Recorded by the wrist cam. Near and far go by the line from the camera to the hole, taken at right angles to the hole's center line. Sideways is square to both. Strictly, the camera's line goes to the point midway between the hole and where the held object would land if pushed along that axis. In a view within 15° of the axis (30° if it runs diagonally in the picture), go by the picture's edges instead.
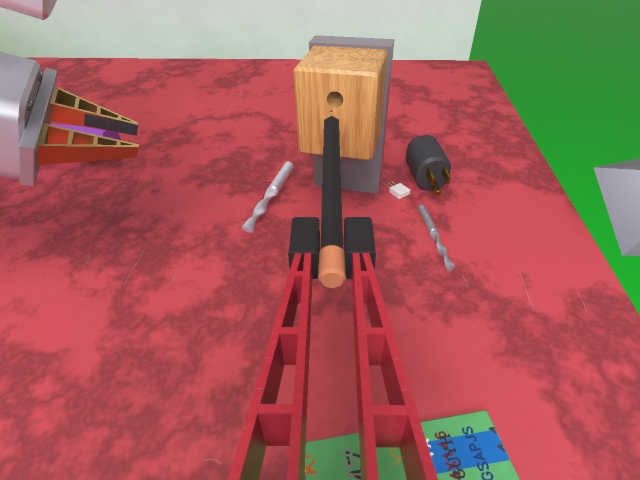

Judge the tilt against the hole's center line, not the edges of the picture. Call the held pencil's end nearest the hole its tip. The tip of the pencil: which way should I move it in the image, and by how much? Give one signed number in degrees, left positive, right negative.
-12°

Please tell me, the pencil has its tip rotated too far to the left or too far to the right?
Too far to the left.

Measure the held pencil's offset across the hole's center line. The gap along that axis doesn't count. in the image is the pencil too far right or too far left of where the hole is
too far right

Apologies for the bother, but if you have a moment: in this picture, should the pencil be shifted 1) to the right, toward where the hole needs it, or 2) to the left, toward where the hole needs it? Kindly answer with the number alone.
2

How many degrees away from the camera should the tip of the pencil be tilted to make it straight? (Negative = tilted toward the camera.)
-7°

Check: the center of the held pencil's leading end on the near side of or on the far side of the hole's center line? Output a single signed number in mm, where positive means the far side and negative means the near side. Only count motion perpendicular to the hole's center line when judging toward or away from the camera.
2.5

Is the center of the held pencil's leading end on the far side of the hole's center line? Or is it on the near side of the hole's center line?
far side
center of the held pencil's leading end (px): (331, 111)
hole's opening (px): (335, 99)
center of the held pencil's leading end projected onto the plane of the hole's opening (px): (335, 104)
